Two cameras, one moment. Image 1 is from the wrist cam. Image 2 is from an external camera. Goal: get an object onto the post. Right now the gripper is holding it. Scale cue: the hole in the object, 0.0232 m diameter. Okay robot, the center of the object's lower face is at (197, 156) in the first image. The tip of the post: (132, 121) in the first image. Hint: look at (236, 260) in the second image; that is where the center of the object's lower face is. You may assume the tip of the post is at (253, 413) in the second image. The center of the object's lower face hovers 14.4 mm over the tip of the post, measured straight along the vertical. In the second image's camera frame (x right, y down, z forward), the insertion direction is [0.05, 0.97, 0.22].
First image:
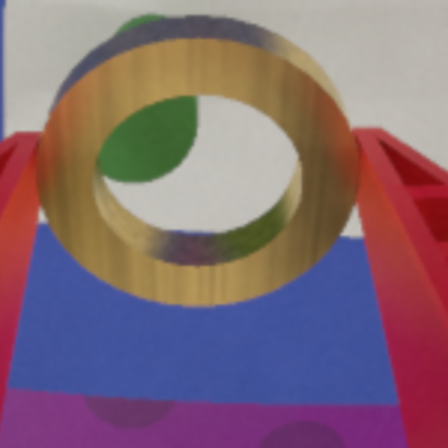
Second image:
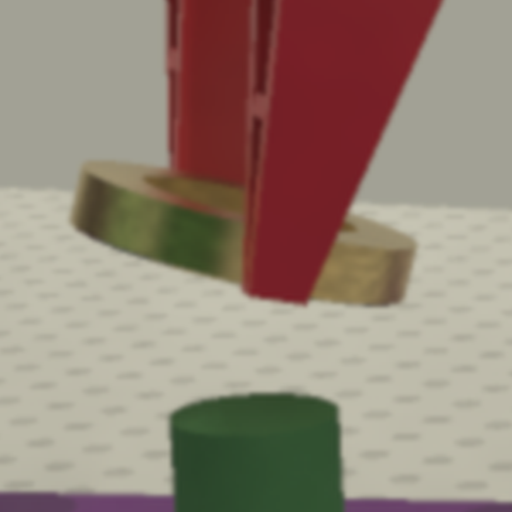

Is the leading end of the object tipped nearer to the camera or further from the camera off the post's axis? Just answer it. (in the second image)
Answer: Nearer

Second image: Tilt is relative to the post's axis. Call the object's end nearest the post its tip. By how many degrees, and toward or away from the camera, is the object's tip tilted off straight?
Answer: 3 degrees, toward the camera.

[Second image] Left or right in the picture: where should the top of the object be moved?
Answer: Left

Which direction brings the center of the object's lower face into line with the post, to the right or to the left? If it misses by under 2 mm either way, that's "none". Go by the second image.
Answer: none

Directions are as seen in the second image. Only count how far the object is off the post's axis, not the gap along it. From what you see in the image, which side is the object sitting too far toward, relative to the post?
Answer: The left

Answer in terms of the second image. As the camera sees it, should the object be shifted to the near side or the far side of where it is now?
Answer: the near side

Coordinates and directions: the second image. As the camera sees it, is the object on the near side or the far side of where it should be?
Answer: the far side
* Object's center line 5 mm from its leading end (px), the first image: (197, 180)
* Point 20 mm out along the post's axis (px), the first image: (117, 163)
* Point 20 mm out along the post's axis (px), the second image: (243, 222)
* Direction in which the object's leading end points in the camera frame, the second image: [-0.23, 0.96, 0.15]
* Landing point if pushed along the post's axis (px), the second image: (244, 393)
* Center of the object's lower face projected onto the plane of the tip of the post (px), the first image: (198, 126)

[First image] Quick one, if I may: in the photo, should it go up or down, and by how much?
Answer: Up, 0.7 mm

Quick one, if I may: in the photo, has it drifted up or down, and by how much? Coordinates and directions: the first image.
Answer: Down, 0.7 mm
